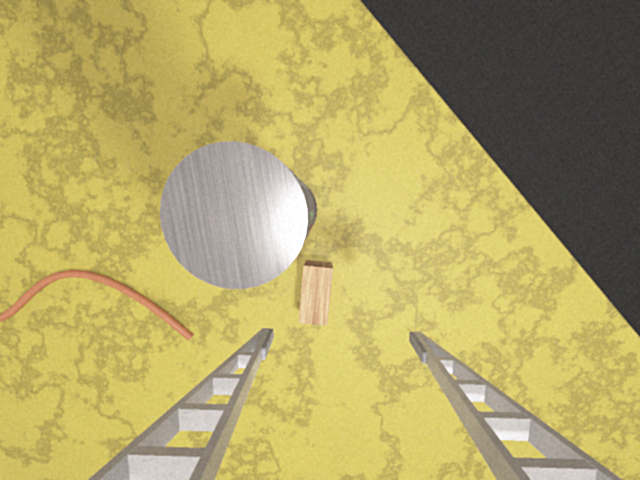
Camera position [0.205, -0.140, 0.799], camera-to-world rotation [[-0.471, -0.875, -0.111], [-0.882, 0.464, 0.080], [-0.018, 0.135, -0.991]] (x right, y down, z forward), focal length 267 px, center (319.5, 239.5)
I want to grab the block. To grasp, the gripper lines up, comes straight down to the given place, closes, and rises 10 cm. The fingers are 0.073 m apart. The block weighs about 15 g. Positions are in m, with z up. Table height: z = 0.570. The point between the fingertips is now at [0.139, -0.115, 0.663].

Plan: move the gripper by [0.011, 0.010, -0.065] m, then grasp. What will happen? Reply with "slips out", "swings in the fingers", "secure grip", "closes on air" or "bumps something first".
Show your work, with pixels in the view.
Open fingertips: [271, 286] and [364, 288]
Their height above the table: 0.028 m
Way in: clear.
Between the pads: nothing. They close 0.005 m short of it.
Answer: closes on air
